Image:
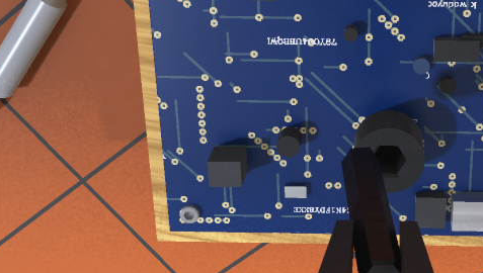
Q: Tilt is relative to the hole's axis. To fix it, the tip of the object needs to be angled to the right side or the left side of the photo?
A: It needs to be angled to the right side.
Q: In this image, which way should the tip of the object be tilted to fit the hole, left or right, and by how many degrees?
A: Right, 8 degrees
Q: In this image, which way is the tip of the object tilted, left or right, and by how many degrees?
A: Left, 8 degrees
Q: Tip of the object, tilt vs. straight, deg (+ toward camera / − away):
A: 6°
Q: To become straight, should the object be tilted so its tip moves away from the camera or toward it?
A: It should be tilted so its tip moves away from the camera.
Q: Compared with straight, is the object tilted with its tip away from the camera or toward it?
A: It's tilted with its tip toward the camera.
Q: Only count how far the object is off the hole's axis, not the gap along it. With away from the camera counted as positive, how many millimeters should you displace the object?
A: 7 mm
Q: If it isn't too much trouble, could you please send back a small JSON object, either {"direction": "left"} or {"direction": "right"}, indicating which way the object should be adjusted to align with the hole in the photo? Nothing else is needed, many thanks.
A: {"direction": "right"}
